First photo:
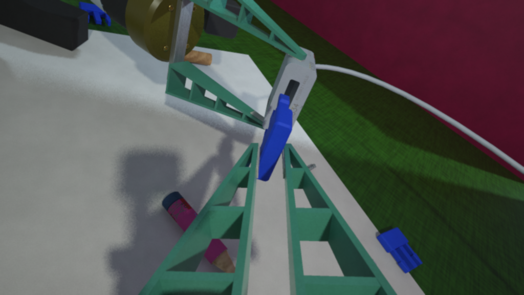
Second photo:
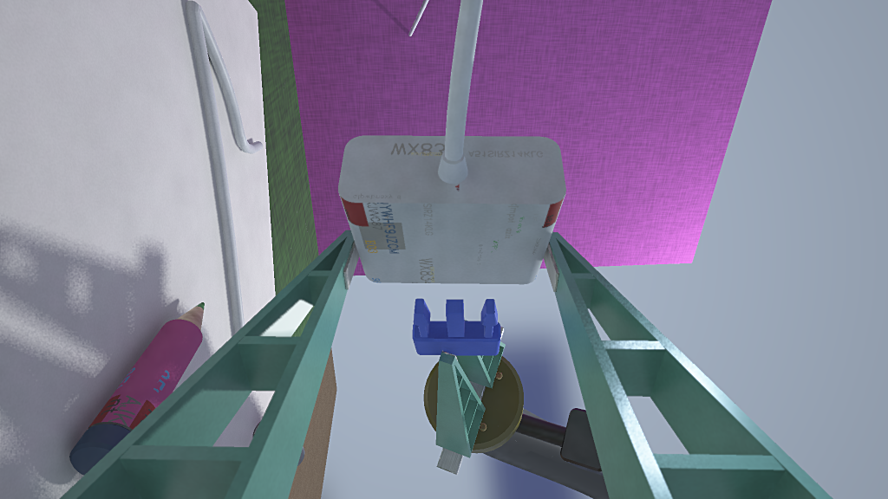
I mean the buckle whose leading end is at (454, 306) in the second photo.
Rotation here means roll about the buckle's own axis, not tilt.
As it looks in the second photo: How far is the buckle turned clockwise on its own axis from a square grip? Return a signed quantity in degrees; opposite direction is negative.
-19
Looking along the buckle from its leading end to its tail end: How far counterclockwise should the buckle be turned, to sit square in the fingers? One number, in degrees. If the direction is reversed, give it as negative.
-19
